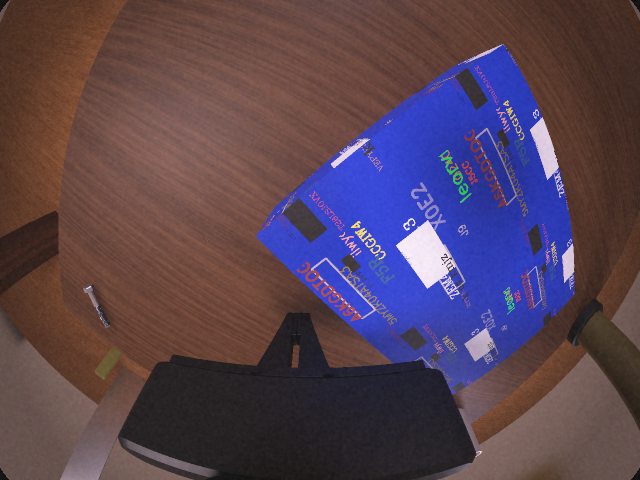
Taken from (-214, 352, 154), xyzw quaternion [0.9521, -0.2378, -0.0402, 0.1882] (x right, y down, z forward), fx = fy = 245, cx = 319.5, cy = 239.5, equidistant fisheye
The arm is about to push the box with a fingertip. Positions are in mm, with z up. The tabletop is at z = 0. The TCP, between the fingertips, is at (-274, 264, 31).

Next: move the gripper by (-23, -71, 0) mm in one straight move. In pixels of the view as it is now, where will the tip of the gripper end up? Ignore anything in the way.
(319, 381)

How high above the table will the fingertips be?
31 mm

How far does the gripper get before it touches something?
All the way

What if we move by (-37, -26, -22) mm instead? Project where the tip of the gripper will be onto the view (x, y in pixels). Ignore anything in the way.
(278, 336)

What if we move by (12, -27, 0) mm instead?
(333, 337)

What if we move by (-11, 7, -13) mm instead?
(281, 304)

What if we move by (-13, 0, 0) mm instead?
(282, 324)
